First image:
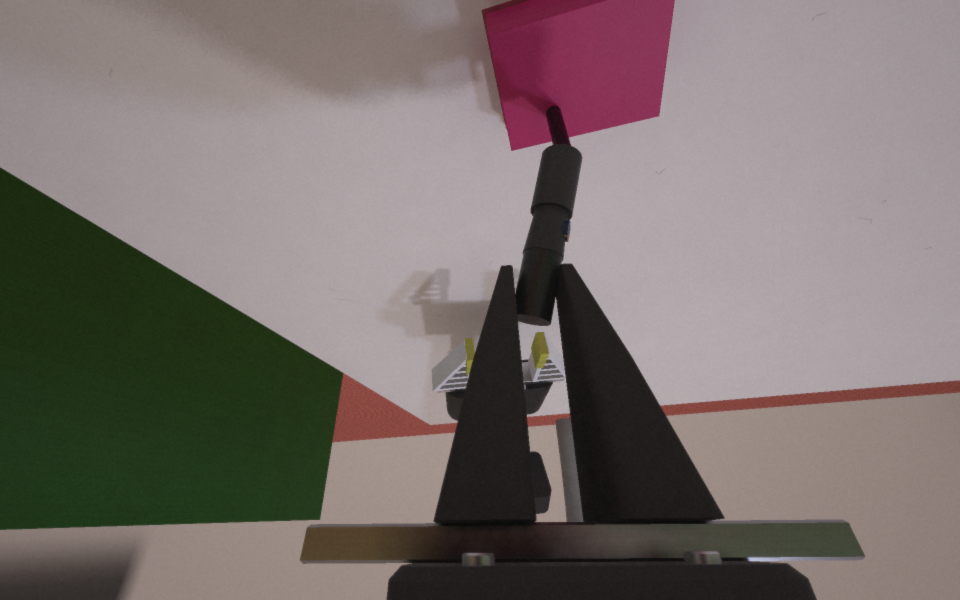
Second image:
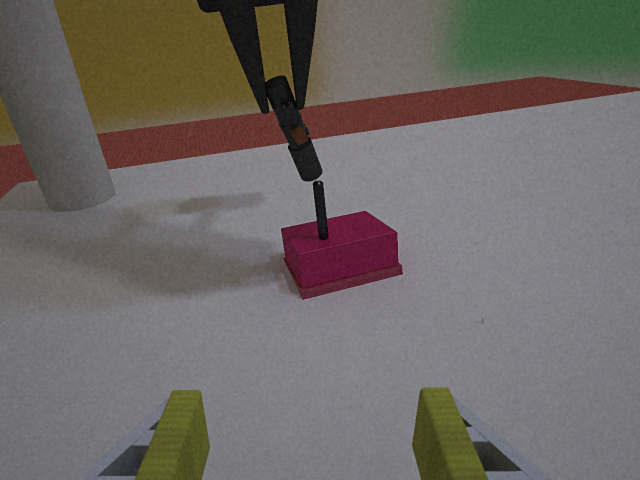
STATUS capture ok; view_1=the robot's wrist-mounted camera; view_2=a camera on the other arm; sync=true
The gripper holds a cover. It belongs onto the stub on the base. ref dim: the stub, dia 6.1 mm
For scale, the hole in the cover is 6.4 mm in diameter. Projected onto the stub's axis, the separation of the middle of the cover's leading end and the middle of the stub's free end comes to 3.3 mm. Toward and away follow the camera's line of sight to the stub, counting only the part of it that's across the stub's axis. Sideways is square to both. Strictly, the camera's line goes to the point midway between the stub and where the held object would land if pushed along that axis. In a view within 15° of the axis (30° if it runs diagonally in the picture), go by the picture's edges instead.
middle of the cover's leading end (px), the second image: (311, 174)
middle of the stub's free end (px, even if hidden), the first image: (566, 162)
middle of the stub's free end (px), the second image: (317, 181)
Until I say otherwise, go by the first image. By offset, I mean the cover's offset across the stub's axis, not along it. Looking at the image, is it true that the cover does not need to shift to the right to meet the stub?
No
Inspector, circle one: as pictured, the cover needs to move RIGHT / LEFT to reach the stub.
Right
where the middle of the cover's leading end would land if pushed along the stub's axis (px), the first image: (560, 151)
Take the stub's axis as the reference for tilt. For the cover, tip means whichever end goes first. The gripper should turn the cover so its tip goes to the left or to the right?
So the tip goes to the left.
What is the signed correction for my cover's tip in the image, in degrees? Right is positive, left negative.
-21°
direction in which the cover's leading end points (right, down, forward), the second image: [0.30, 0.66, 0.69]
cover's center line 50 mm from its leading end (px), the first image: (534, 300)
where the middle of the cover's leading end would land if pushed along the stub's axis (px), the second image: (312, 179)
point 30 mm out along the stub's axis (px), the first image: (581, 221)
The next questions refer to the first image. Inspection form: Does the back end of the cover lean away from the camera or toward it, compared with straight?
The back end leans 16° away from the camera.
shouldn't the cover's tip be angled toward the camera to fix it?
no
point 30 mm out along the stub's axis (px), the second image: (311, 126)
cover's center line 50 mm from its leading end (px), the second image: (279, 94)
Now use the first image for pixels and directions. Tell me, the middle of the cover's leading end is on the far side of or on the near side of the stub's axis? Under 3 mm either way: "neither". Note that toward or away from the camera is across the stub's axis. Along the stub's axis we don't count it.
near side
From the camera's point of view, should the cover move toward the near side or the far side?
Toward the far side.
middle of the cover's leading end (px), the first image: (561, 156)
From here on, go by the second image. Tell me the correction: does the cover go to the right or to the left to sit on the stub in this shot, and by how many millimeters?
To the right, 2.9 millimeters
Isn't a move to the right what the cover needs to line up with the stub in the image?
Yes
